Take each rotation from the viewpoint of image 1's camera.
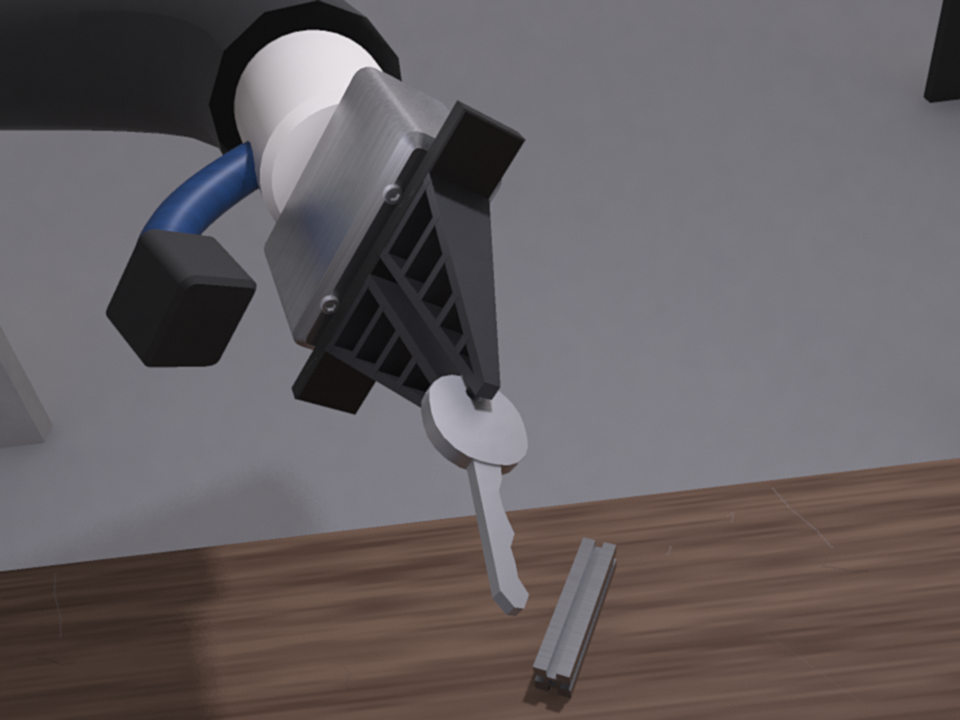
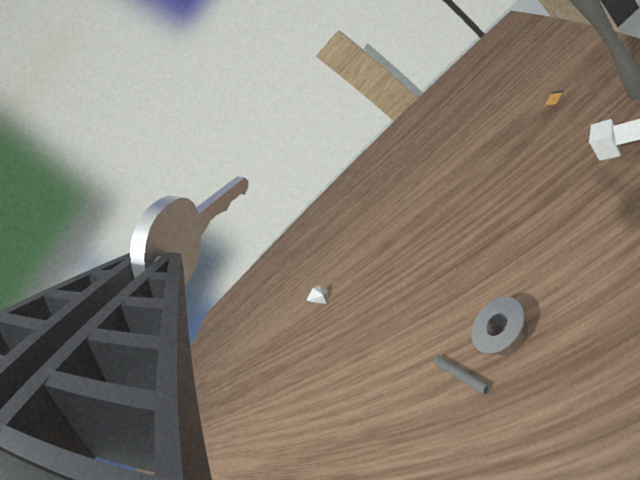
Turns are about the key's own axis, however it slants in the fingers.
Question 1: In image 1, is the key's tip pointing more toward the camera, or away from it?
Toward
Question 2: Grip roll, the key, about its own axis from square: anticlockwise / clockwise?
Anticlockwise
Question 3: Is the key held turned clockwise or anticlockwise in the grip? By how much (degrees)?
5° anticlockwise
